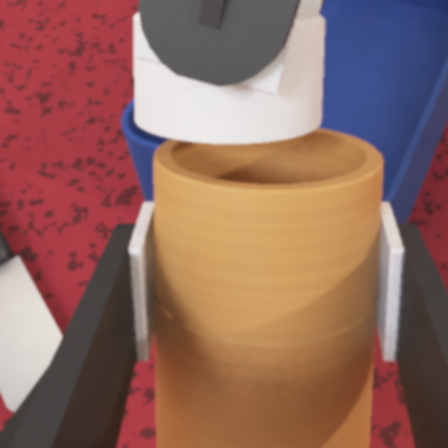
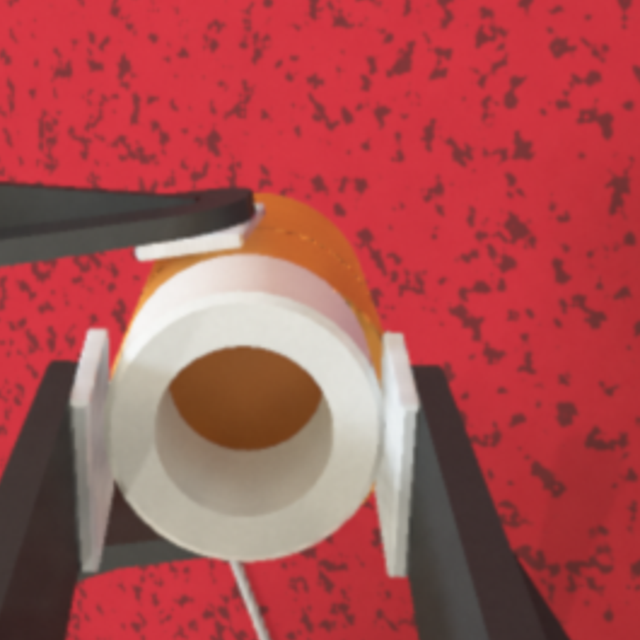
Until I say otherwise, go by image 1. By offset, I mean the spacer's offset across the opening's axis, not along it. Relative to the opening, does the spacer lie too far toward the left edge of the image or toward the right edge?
It lies too far toward the left edge.
